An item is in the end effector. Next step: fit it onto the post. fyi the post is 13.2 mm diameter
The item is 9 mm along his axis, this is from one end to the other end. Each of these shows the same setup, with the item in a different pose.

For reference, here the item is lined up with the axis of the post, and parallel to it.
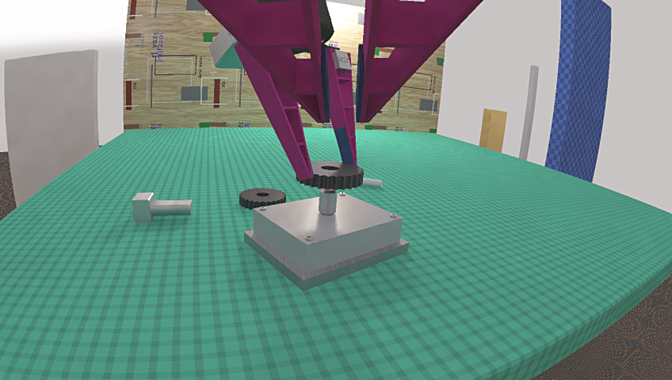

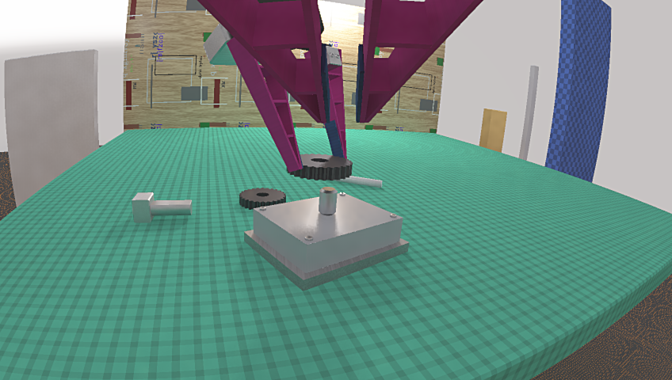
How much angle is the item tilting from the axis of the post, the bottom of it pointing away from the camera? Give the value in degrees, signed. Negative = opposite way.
0

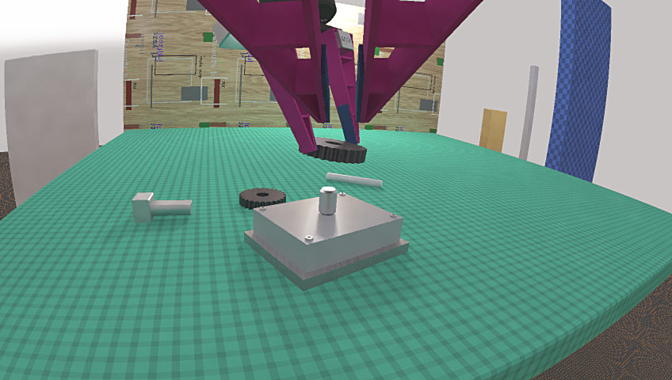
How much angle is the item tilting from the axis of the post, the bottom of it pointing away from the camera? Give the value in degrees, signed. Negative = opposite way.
-1

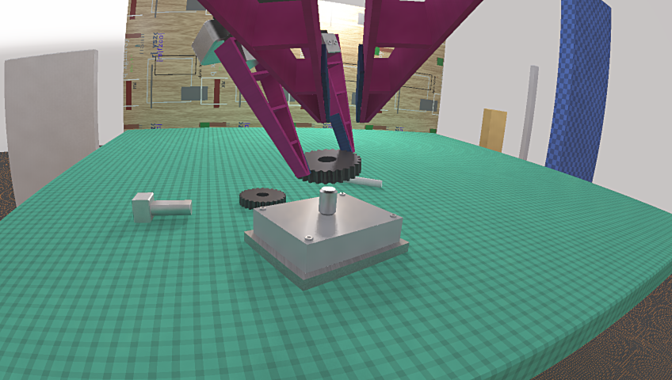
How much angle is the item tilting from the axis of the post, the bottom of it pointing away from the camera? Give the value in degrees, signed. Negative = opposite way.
8

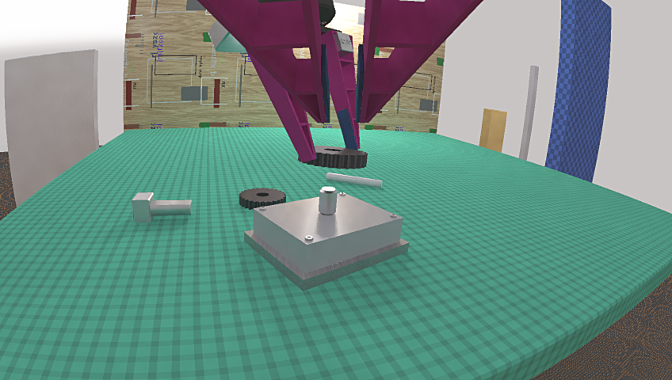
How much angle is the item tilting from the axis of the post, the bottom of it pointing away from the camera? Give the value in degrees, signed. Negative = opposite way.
-3

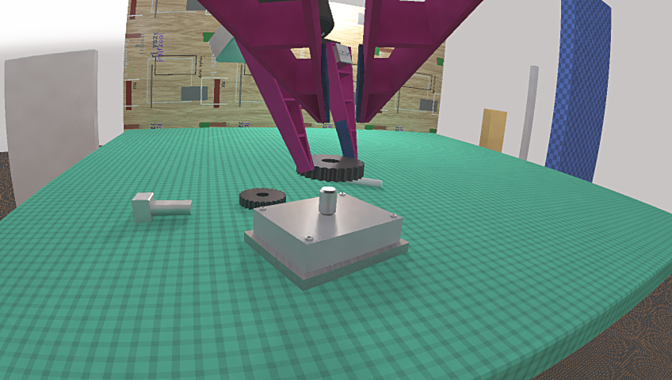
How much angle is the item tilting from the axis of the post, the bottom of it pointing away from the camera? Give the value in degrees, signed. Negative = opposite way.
0

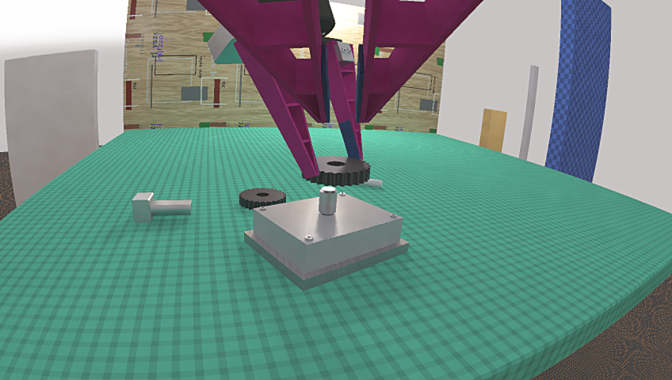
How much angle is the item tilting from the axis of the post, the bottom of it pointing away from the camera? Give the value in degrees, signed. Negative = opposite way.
2

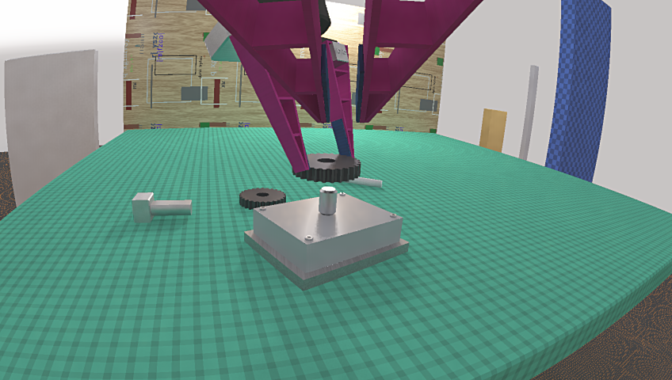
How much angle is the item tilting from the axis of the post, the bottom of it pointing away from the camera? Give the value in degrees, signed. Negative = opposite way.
2
